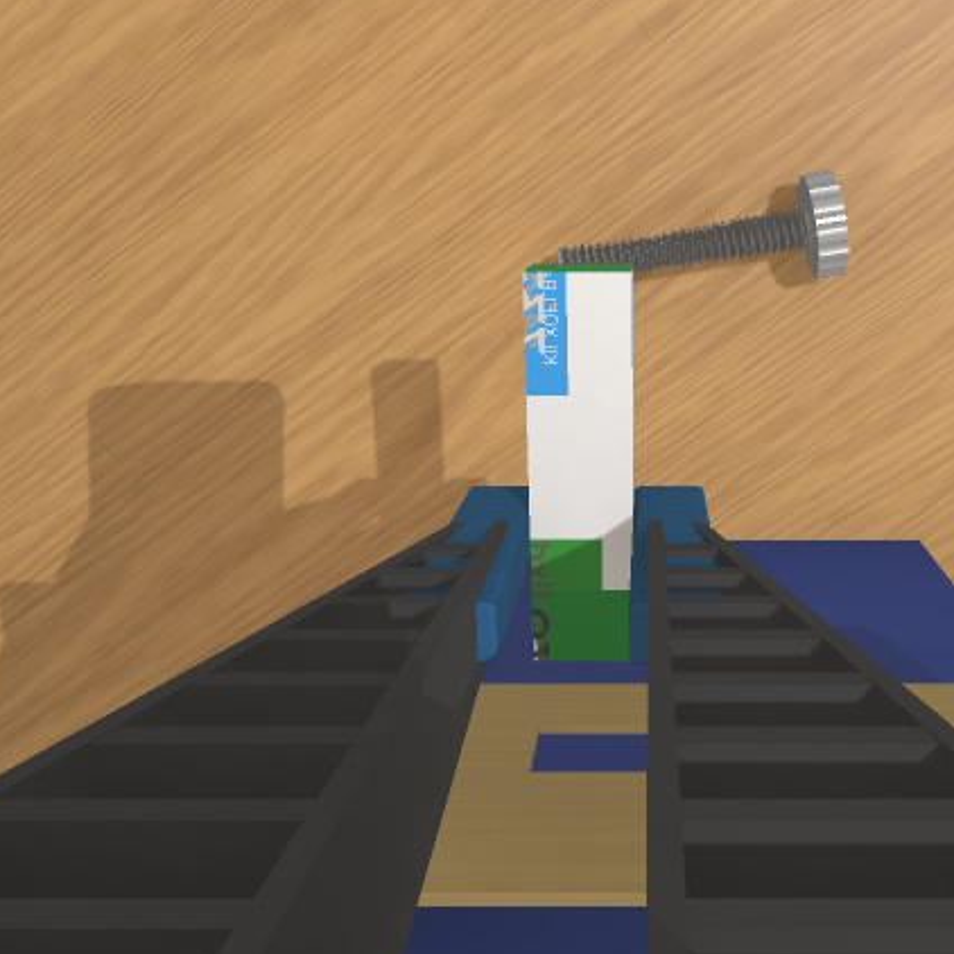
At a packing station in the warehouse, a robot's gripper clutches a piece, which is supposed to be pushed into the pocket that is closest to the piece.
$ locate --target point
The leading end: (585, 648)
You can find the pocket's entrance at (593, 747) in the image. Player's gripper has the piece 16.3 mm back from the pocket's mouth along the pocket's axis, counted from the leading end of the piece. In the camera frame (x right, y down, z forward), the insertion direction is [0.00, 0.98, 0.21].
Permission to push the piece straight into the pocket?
Yes. It's lined up and straight, so guide it straight in.
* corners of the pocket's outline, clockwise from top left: (538, 724), (652, 724), (653, 771), (528, 771)
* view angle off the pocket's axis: 57.1°
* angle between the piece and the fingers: 90.0°
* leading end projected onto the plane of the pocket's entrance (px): (587, 746)
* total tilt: 0.0°
